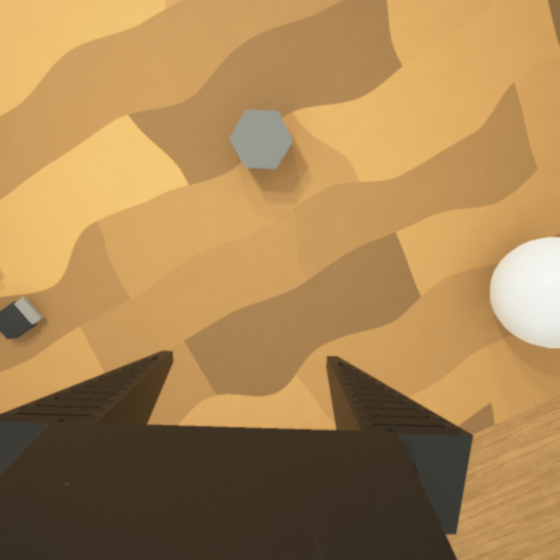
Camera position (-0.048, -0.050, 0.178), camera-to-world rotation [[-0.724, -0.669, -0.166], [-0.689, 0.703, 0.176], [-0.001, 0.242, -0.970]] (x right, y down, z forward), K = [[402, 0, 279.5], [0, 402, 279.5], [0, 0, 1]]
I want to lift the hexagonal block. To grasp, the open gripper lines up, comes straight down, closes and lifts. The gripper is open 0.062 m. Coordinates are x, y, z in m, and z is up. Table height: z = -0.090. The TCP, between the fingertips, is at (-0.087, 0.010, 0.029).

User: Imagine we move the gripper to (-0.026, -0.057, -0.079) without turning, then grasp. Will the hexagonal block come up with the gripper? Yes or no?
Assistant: Yes

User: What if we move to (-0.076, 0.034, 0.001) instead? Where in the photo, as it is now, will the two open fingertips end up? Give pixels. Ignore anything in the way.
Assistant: (136, 350) and (266, 354)

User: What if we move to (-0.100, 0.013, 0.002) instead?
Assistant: (203, 353) and (334, 357)
